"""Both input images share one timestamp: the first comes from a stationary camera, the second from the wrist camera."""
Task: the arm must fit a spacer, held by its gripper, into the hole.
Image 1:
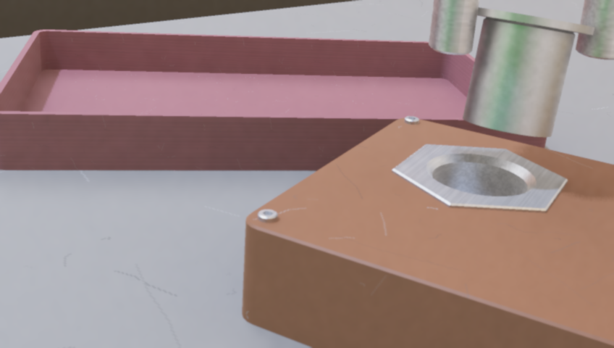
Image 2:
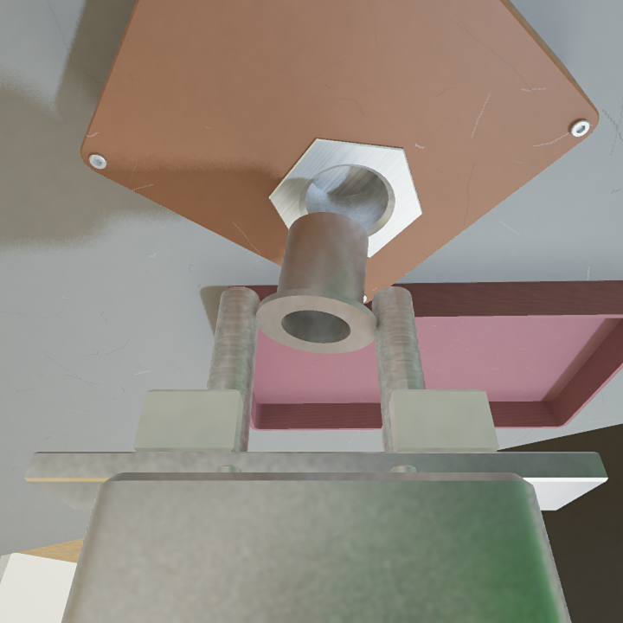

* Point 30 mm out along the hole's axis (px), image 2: (351, 274)

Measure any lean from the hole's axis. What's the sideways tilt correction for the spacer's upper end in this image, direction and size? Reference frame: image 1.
Left, 3°

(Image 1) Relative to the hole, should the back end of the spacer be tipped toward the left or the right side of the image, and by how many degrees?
Toward the left side, 3 degrees
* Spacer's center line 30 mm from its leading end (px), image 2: (316, 325)

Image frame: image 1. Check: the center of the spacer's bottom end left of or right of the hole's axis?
Right

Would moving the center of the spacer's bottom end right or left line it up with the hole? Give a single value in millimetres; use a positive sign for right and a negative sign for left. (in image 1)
-4.9
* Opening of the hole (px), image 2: (346, 206)
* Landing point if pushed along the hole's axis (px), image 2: (327, 211)
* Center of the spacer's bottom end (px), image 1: (506, 126)
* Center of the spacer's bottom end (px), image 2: (328, 239)
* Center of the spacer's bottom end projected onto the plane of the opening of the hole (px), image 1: (498, 171)
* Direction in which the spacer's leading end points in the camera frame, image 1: [-0.17, 0.96, 0.21]
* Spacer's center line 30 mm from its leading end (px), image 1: (530, 19)
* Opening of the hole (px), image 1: (480, 173)
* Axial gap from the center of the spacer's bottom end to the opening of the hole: 13.6 mm

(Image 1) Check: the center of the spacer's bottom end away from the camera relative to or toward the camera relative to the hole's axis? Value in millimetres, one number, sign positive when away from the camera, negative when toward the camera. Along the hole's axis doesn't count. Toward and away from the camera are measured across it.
4.3

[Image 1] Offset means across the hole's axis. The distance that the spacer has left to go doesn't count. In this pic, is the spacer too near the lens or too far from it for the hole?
Too far

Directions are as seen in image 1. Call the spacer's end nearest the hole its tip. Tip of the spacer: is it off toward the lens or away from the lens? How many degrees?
Toward the lens, 11°

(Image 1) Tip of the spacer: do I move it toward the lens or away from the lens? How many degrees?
Away from the lens, 11°
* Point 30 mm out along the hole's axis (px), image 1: (497, 71)
